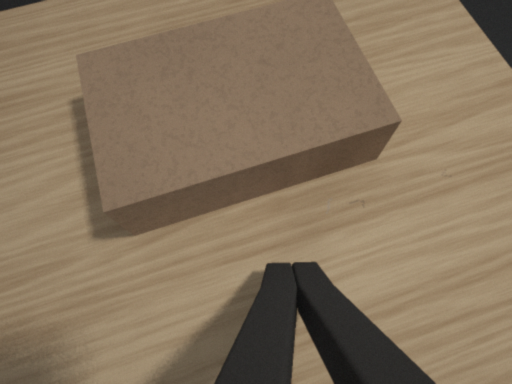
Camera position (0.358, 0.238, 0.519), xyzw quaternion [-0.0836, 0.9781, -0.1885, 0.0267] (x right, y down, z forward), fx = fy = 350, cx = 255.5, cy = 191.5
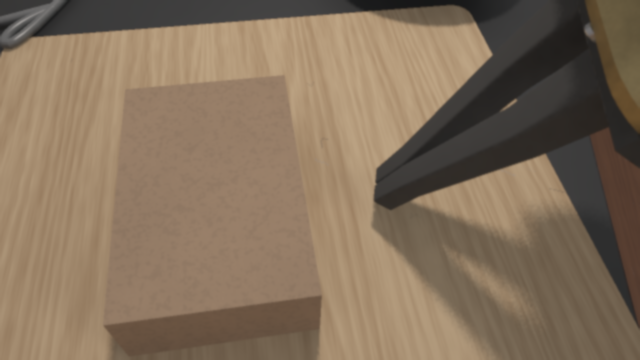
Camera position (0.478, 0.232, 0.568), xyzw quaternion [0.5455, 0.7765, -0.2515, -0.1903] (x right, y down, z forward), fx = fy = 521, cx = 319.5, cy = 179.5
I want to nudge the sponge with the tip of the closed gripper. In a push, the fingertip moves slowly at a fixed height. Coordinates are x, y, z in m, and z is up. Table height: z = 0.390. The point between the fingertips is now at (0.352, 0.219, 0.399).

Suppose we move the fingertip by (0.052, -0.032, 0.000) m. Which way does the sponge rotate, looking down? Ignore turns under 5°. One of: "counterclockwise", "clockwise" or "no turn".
clockwise
